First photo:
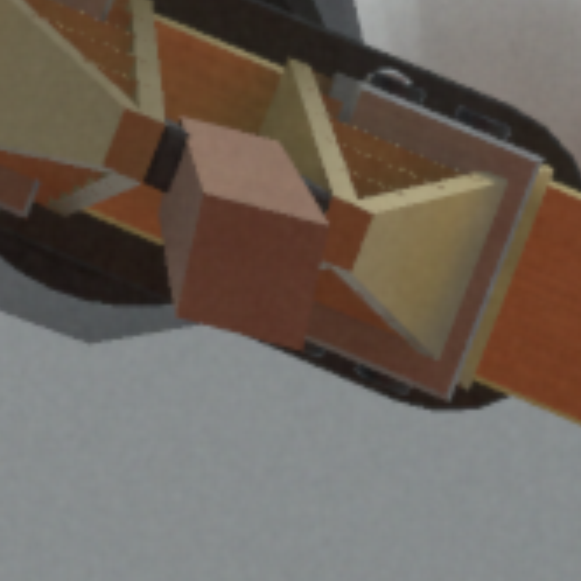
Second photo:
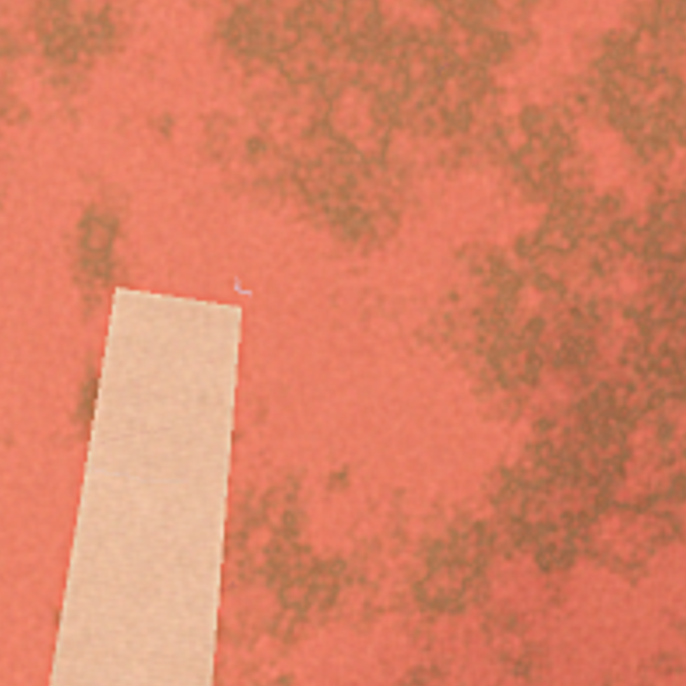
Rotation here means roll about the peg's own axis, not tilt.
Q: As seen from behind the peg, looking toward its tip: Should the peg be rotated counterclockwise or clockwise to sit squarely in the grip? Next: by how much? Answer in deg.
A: 9° counterclockwise
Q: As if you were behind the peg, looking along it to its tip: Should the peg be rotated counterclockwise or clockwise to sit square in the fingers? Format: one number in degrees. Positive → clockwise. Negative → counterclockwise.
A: -9
